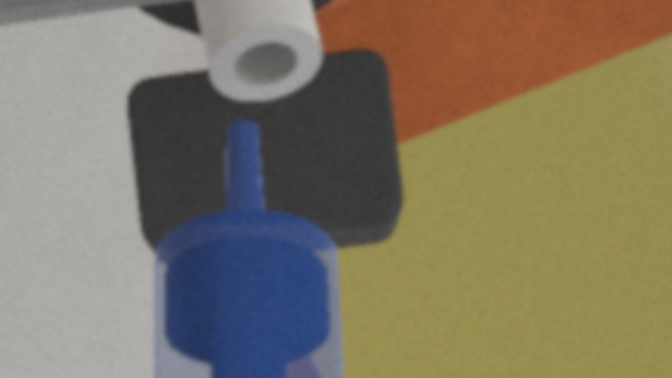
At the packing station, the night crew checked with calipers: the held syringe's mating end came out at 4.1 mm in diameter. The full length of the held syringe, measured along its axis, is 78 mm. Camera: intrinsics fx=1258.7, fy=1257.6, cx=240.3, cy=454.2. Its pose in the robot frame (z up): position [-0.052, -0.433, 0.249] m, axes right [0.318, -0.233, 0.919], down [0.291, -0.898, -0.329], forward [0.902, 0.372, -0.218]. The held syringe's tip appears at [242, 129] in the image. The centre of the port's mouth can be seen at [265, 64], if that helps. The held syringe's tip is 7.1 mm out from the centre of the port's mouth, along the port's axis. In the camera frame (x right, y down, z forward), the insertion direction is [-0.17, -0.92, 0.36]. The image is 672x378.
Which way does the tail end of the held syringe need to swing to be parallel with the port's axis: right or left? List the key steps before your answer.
Tip at [242, 129]
20 mm back along its center line: [246, 295]
If it were straight, that would be at [276, 293]
The difference has a component of 29.7 px left
At about 9.98 px/mm, that's 29.7 / 9.98 = 3.0 mm
Its tail end leans asin(3.0 / 20) = 9° that way, so its tip points right
Answer: Right

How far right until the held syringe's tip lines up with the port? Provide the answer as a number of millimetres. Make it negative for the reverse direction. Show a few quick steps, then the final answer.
Tip at [242, 129], port at [265, 64]
Gap along the axis ≈ 7.1 mm
Pushed straight in, it lands at [231, 75]
Its miss has a component of 35.9 px left
Scale that way ≈ 9.3 px/mm
Offset = 35.9 / 9.3 = 3.9 mm
Answer: 3.9

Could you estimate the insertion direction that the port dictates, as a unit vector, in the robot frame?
[0.00, 1.00, 0.07]

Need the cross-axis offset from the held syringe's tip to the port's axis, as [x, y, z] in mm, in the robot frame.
[0.3, -0.3, 3.9]

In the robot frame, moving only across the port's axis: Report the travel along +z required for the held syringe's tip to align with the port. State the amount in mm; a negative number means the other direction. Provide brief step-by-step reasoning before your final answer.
Move right ≈ 3.9 mm, along [0.19, -0.07, 0.98]
Move to the far side ≈ -0.4 mm, along [0.98, 0.01, -0.19]
z: 3.9 × 0.98 + -0.4 × -0.19 = 3.9 mm
Answer: 3.9

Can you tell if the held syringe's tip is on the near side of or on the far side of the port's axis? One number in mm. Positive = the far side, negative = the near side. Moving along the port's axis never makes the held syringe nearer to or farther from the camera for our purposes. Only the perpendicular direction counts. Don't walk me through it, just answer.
0.4

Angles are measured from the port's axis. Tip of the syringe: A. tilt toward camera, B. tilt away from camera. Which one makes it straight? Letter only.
A

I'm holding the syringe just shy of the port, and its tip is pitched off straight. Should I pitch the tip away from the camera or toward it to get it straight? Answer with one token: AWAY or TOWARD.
TOWARD

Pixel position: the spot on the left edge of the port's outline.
[234, 71]

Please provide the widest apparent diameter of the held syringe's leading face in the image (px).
31

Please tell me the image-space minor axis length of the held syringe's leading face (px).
19

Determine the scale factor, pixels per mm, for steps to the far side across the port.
5.9

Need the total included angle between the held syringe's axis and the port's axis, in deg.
9
